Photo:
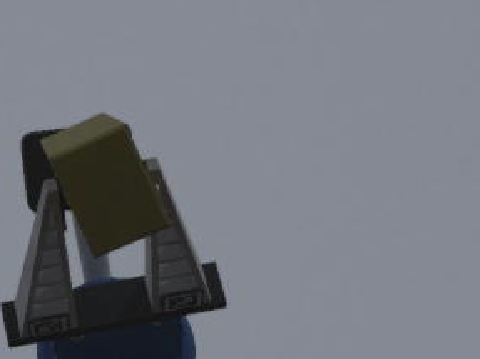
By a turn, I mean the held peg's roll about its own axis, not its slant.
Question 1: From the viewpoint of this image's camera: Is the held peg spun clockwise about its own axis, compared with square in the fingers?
no
